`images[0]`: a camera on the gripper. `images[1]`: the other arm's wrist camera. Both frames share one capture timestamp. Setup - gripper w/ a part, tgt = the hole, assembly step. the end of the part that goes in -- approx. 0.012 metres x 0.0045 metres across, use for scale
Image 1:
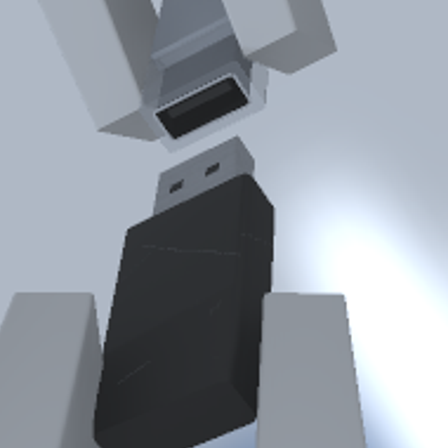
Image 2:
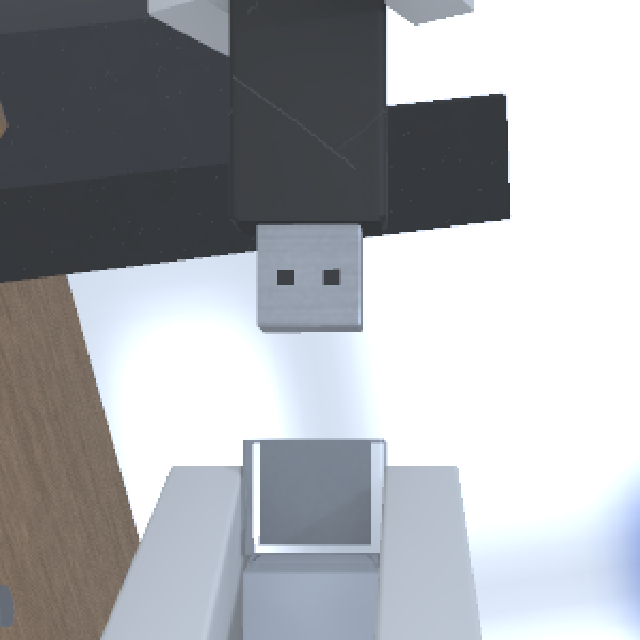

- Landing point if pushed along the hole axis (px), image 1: [213, 114]
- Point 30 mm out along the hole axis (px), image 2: [317, 183]
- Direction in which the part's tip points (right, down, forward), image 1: [0.02, -0.64, 0.77]
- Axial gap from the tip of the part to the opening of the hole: 13.2 mm
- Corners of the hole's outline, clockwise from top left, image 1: [154, 113], [231, 74], [250, 102], [173, 140]
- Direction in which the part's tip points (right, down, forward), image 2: [0.01, 1.00, -0.03]
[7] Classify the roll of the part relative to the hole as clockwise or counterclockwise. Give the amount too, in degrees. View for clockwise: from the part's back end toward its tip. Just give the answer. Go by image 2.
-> 0°
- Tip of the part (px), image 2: [310, 329]
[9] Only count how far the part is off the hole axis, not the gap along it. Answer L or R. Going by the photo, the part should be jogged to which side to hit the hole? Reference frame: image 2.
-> R
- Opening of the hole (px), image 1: [202, 108]
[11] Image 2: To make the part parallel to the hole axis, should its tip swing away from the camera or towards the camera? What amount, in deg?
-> 0°
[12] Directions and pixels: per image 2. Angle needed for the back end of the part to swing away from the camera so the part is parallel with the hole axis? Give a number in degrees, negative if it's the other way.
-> 0
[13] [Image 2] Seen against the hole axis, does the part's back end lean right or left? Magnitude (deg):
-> 0°
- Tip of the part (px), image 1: [207, 166]
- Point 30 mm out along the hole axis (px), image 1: [184, 238]
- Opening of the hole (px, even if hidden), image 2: [316, 440]
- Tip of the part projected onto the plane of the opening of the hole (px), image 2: [310, 441]
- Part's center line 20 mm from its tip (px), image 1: [195, 258]
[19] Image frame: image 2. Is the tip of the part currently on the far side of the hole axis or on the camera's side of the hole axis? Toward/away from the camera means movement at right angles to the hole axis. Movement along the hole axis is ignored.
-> Far side
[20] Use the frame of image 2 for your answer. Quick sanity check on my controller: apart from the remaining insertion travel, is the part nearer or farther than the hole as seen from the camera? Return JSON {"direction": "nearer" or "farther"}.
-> {"direction": "farther"}
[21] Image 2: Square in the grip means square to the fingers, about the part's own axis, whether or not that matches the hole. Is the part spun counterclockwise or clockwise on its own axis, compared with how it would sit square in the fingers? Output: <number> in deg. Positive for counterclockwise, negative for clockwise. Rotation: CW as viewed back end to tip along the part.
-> +29
